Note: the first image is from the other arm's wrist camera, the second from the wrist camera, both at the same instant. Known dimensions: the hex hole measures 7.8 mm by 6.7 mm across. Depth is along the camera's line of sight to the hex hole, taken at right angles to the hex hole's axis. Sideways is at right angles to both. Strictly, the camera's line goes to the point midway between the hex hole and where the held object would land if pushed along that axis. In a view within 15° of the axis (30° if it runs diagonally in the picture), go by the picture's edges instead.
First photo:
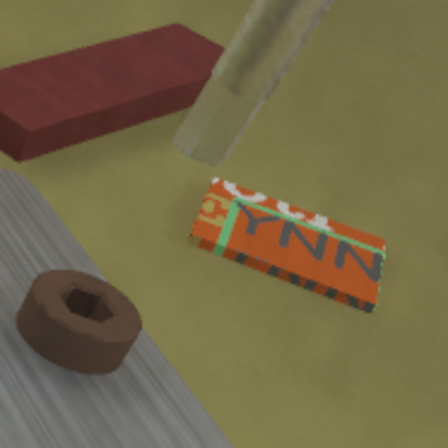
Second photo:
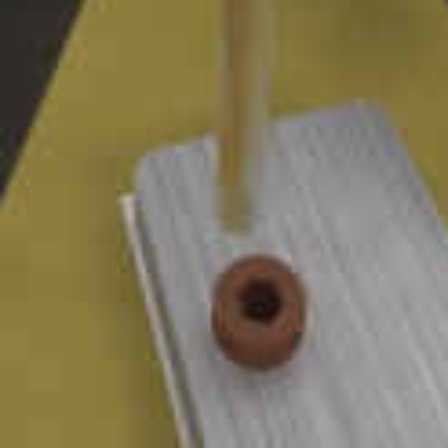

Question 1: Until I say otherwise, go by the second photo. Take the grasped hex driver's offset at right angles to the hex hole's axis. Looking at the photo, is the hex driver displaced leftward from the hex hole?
Yes
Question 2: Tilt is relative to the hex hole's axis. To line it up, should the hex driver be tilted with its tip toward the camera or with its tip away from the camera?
Tilt it 3° with its tip away from the camera.
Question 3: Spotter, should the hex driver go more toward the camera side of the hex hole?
No
